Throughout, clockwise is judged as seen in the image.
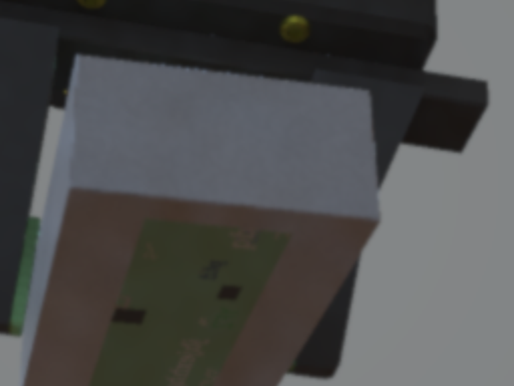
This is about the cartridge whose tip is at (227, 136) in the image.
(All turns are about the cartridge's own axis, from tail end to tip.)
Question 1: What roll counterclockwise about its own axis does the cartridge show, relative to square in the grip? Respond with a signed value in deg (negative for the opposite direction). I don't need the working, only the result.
+5
